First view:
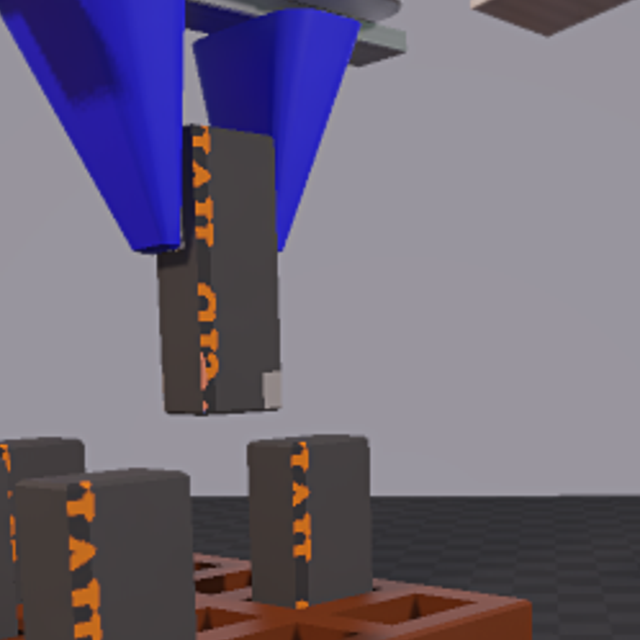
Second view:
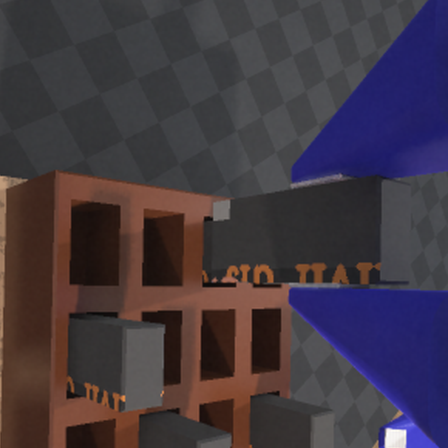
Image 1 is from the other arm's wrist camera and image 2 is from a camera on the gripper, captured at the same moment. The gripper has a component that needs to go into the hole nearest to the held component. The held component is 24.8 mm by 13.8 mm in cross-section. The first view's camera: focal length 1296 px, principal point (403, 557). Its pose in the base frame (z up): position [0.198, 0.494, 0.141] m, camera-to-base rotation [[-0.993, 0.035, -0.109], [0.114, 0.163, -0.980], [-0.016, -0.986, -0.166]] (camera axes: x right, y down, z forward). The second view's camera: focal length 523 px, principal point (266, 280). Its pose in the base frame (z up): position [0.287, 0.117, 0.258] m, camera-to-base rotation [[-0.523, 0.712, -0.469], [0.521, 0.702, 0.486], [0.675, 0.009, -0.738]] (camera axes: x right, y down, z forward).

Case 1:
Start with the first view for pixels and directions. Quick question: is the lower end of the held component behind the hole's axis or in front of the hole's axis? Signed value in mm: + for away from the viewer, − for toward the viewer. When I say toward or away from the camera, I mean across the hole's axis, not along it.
0.6
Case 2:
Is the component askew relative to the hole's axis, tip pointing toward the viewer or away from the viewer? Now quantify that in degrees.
0°
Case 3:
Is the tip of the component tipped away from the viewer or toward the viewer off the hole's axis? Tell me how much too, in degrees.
0°
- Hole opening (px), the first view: (231, 581)
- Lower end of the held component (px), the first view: (223, 412)
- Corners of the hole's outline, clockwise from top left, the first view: (160, 586), (250, 569), (300, 576), (211, 595)
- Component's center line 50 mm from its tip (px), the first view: (215, 193)
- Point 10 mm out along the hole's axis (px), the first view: (230, 540)
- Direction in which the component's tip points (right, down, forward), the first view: [0.01, 0.99, 0.16]
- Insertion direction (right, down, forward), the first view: [0.02, 0.99, 0.17]
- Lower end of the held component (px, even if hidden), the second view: (228, 243)
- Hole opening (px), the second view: (163, 248)
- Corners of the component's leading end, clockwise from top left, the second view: (213, 205), (243, 210), (241, 279), (212, 279)
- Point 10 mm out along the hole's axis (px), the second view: (178, 247)
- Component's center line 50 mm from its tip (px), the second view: (351, 234)
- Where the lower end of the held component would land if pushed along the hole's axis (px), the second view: (162, 248)
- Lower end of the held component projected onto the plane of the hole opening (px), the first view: (230, 581)
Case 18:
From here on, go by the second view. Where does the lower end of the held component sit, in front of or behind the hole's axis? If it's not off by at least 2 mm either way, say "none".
none
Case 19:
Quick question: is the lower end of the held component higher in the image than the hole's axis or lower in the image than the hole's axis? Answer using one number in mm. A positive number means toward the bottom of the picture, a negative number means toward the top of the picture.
-0.2
